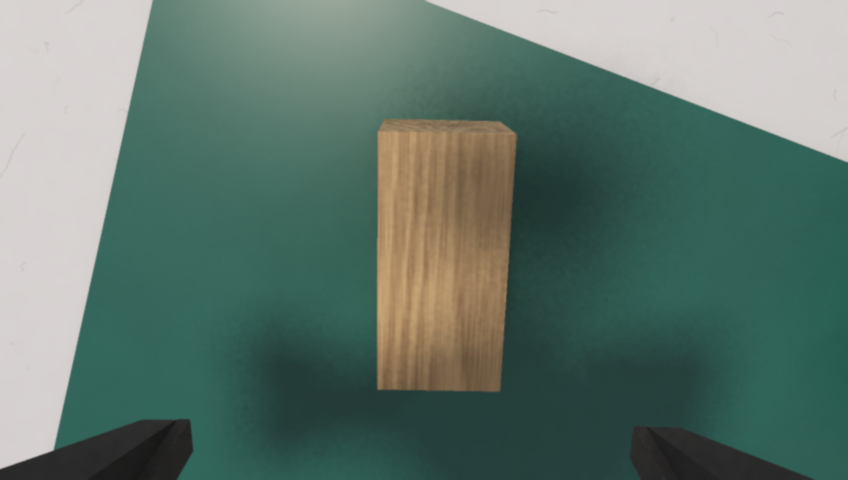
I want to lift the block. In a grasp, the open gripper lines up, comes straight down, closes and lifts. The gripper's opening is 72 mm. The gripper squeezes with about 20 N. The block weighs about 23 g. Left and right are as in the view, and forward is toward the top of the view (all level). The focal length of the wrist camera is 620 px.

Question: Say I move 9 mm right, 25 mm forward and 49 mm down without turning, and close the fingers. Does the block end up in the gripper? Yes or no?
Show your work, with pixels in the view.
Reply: Open fingertips: [295, 215] and [609, 221]
Their height above the table: 8 mm
Way in: clear.
The fingers overlap it by 18 mm from their tips.
Width at the pads: 26 mm
Once gripped, the pads press on it head-on.
Weight: about 23 g
Center of mass: [440, 250], 6 mm horizontally from the middle of where it's gripped
The pads can hold that.
Answer: Yes

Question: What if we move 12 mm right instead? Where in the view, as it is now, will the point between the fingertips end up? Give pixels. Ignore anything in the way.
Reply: [487, 437]
